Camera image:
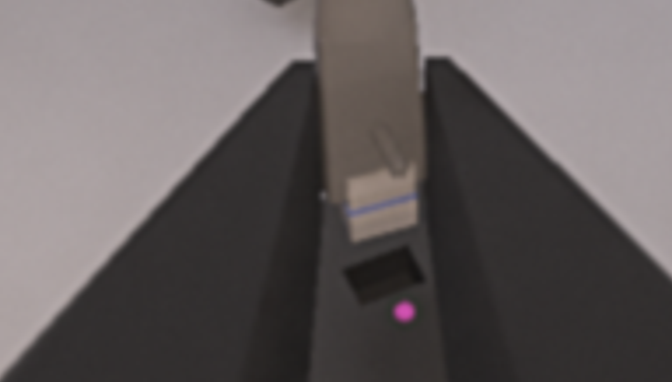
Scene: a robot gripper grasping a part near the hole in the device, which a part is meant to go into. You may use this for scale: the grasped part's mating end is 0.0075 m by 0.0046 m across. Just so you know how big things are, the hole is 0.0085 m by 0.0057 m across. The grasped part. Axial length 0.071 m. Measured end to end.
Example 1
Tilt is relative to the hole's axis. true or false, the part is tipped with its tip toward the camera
true
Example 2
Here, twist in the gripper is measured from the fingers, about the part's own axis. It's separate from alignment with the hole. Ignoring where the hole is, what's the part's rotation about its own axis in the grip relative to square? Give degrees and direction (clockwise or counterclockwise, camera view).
18° counterclockwise
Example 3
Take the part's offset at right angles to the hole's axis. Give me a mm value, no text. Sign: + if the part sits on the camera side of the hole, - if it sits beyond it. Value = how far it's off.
-1.4
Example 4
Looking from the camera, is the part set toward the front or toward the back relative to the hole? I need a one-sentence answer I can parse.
It is set toward the back.
